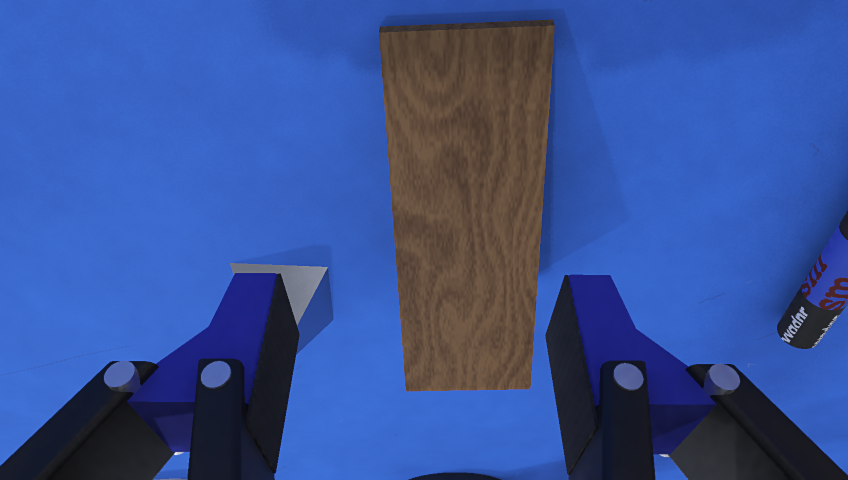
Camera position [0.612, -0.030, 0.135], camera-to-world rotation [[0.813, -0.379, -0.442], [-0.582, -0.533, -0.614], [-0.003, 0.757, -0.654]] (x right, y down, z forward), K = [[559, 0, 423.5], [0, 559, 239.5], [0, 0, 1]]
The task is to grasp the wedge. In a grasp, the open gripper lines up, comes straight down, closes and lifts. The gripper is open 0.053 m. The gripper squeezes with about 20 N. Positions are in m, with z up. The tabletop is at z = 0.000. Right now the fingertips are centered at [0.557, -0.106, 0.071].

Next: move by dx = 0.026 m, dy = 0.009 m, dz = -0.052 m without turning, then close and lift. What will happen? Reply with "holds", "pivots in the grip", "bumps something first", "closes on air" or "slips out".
closes on air

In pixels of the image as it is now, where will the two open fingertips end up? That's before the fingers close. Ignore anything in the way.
[377, 66] and [605, 67]
